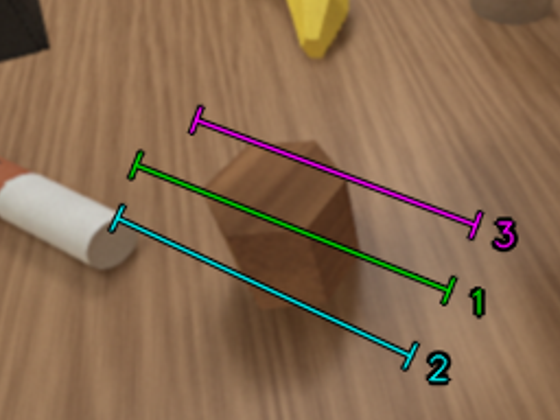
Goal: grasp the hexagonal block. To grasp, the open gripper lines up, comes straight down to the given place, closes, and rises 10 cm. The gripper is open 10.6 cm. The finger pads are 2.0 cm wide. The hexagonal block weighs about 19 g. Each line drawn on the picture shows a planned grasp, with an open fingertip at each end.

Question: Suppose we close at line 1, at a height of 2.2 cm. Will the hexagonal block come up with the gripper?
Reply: Yes.
